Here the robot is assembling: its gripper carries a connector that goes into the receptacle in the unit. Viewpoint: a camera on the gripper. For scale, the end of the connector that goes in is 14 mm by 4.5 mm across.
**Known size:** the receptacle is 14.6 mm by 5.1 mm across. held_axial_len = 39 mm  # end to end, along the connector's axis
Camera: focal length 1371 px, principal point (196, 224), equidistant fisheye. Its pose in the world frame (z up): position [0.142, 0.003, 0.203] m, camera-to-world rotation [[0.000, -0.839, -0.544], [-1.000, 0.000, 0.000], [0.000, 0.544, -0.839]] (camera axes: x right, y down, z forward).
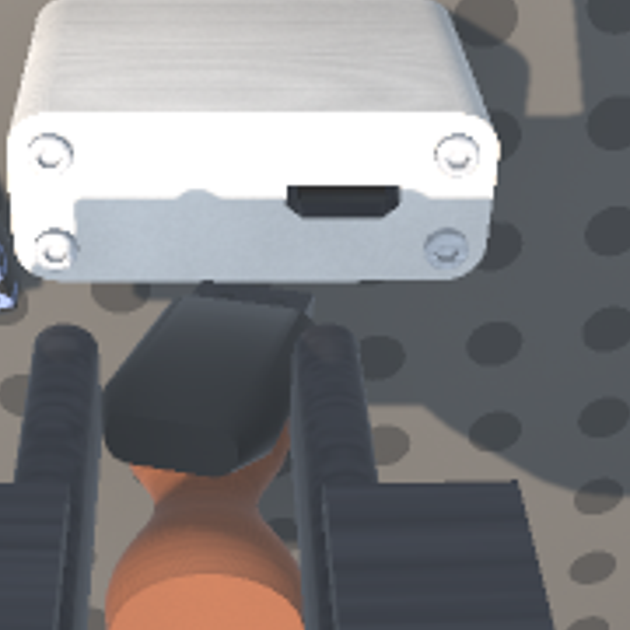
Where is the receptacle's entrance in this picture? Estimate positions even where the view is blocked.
(343, 202)
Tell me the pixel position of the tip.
(257, 302)
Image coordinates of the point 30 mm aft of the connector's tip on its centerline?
(194, 406)
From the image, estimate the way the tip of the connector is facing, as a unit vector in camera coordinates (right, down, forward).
[0.26, -0.30, 0.92]
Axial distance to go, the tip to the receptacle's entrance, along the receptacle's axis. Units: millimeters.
12.4 mm
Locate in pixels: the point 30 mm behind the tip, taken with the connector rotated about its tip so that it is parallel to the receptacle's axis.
(267, 471)
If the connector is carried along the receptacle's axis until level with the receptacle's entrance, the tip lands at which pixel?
(254, 246)
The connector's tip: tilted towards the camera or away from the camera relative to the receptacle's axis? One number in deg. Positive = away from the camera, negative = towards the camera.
16.6
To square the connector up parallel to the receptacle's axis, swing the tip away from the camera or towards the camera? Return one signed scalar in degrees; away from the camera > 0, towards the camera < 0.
-16.6
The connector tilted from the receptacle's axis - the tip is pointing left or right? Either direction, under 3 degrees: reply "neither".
Right
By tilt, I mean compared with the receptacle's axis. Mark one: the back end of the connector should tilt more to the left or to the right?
right
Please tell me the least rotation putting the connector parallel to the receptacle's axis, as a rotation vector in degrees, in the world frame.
[15, -14, 0]
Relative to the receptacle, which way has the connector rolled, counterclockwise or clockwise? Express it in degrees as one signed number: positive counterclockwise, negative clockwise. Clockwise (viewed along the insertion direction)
0.0
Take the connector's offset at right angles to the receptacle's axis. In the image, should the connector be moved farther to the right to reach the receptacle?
Yes
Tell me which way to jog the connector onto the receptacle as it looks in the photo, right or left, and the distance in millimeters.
Right, 12.0 millimeters
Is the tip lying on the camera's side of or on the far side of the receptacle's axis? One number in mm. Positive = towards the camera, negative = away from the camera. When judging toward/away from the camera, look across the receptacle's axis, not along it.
-5.2
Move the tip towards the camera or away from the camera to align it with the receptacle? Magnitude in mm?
Towards, 5.2 mm
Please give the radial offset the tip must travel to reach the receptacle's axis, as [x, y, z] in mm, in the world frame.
[6.8, -11.2, 0.0]
